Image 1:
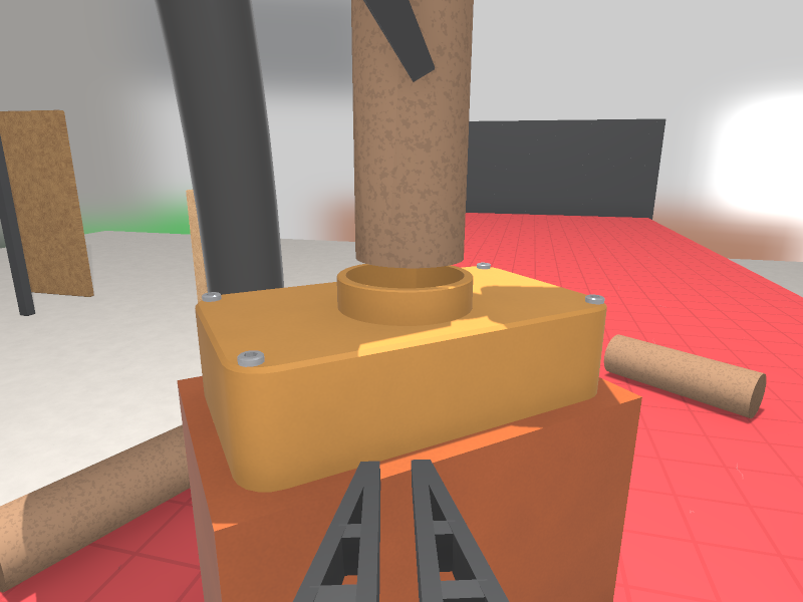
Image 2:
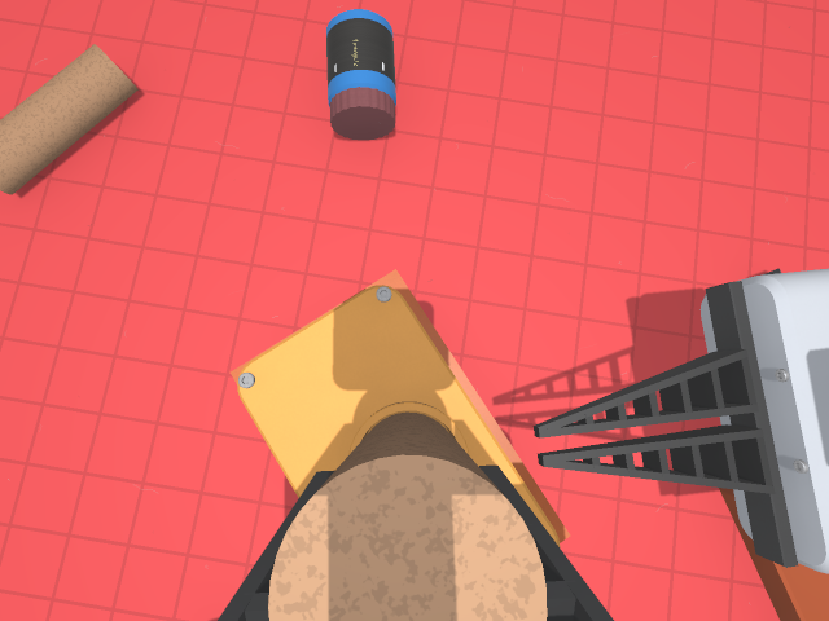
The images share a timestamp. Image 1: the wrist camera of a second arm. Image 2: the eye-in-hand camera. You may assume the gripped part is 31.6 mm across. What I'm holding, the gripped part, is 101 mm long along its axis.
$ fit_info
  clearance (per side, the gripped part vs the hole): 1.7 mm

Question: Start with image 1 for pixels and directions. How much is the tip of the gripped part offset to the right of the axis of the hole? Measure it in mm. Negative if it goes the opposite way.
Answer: 1.3
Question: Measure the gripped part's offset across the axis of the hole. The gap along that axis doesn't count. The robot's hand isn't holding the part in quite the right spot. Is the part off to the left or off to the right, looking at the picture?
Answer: It's off to the right.
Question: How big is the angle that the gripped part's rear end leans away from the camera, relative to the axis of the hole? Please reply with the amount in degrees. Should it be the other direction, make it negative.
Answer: 0
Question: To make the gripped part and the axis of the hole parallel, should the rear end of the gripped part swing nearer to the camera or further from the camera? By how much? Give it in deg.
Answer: 0 degrees
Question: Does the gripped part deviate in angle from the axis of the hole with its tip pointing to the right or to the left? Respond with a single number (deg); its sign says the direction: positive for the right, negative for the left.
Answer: 0
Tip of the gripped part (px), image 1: [409, 257]
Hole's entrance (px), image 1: [405, 273]
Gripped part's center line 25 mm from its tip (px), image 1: [410, 169]
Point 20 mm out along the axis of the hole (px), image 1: [405, 205]
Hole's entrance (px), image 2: [409, 465]
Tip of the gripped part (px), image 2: [408, 463]
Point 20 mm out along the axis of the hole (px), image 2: [409, 476]
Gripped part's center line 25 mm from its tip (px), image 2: [408, 477]
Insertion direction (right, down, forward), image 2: [-0.02, 0.15, 0.99]
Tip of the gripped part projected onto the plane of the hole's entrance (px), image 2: [408, 460]
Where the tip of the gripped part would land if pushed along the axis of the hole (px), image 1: [409, 273]
